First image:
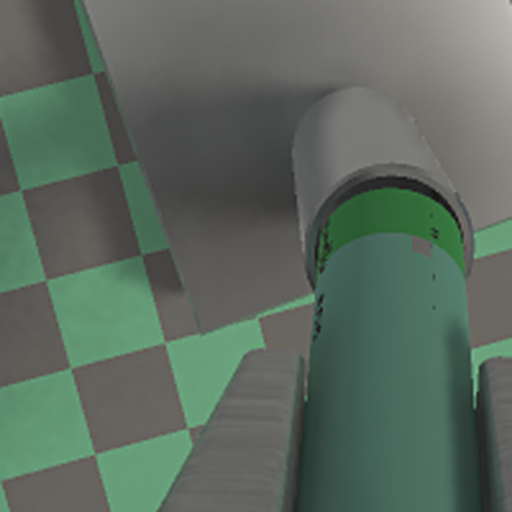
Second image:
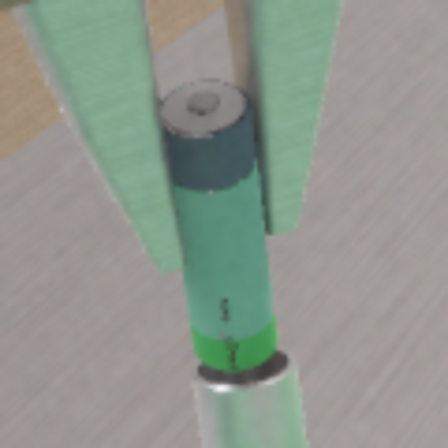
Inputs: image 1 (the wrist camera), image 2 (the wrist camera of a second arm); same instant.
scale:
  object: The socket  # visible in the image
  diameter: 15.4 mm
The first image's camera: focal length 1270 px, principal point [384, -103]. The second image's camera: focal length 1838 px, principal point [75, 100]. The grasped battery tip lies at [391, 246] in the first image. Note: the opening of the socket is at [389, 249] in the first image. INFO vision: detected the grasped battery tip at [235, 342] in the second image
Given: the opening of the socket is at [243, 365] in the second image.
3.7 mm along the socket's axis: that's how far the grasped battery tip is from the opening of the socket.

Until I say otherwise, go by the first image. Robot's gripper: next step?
Swing the grasped battery's tail end 12° right and 17° towards the camera, pivoting on its tip. Move the grasped battery 1.5 mm away from the camera. Then guide it straight in.
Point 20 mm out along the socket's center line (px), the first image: [413, 320]
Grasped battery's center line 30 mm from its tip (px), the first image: [389, 487]
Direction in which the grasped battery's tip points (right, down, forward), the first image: [0.01, -0.37, 0.93]
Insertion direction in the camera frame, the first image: [-0.10, -0.03, 0.99]
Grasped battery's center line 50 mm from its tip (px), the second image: [203, 106]
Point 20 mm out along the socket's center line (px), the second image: [227, 254]
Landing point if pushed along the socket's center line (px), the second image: [238, 362]
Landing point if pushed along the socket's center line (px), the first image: [387, 235]

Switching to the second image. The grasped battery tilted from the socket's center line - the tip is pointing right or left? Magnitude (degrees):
0°
